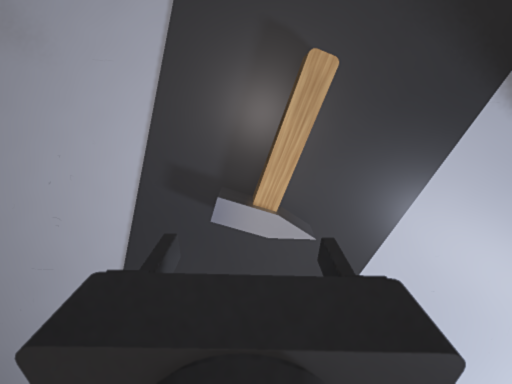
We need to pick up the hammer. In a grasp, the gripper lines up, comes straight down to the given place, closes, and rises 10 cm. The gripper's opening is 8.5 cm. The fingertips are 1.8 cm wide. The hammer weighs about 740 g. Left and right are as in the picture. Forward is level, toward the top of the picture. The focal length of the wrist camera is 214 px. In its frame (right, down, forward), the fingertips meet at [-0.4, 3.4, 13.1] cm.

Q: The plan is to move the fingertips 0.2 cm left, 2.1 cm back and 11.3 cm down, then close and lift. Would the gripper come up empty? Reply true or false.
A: false
